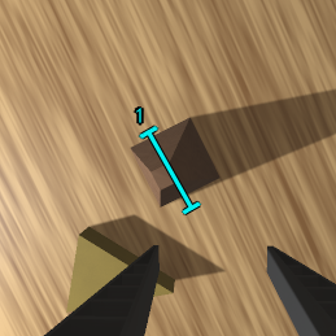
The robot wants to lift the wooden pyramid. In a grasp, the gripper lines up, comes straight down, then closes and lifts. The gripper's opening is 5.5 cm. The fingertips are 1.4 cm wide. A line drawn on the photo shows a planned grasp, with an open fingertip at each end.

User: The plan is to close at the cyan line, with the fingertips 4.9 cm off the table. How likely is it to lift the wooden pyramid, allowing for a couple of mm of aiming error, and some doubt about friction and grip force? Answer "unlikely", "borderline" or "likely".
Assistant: likely
